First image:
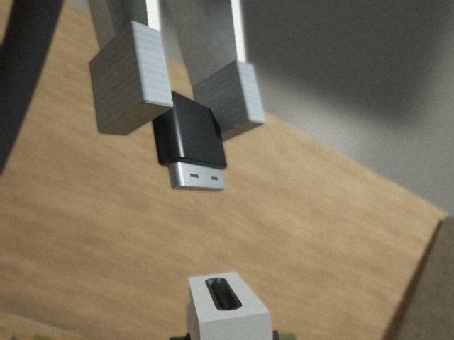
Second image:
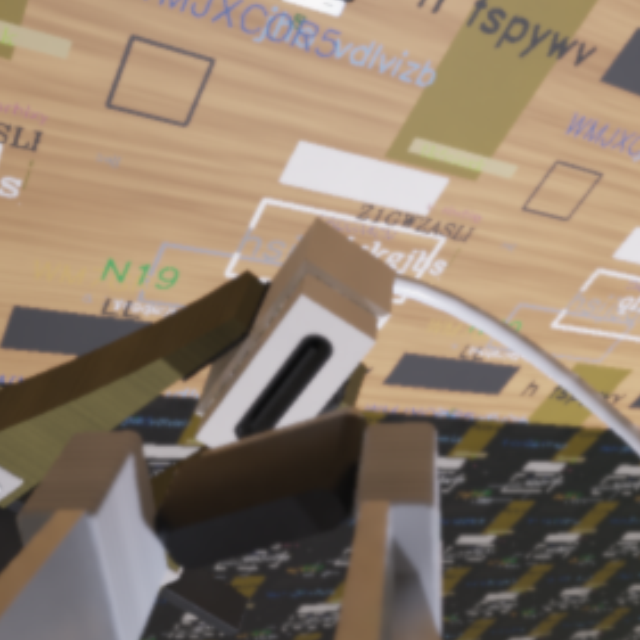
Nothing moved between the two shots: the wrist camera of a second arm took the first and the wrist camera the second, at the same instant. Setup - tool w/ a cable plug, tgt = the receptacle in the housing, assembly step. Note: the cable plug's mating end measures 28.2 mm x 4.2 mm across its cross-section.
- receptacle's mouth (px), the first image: [221, 291]
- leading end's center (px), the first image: [201, 189]
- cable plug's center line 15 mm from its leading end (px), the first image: [192, 143]
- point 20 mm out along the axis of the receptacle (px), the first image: [215, 218]
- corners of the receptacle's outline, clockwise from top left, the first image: [207, 279], [221, 278], [239, 307], [221, 309]
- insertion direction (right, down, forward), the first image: [0.08, 1.00, -0.04]
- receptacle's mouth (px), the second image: [282, 392]
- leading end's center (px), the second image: [280, 439]
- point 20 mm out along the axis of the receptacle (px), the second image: [265, 457]
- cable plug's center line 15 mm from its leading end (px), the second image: [267, 484]
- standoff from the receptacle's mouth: 28 mm
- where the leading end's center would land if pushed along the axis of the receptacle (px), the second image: [303, 345]
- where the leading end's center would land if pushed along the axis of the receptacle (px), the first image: [208, 282]

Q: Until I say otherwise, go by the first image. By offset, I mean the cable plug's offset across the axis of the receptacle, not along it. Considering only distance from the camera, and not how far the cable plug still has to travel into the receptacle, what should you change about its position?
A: Move it closer to the camera

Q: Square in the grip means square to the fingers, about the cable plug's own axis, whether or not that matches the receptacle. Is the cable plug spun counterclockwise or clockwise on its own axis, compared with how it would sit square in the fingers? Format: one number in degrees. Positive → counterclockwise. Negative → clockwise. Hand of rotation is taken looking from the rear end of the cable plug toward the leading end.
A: 16

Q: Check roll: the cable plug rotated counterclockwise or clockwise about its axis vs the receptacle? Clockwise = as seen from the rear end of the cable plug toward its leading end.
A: clockwise

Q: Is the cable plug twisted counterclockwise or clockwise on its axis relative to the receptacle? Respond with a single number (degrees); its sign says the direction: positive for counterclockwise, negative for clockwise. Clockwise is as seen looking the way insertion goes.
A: -35

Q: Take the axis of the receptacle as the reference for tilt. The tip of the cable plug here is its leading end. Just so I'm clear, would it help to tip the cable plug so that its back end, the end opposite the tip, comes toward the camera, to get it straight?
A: Yes
